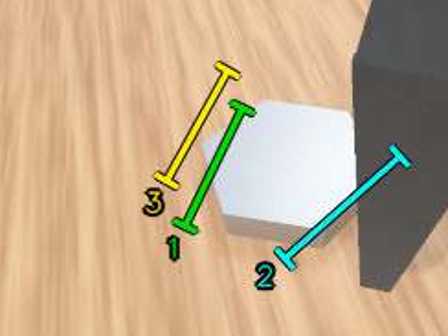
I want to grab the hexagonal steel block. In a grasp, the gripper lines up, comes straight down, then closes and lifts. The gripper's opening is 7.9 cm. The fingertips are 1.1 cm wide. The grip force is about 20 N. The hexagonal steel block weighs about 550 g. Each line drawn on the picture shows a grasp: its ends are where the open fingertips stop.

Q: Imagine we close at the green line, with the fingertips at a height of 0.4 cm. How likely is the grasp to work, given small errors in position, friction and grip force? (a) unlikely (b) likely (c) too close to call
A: a
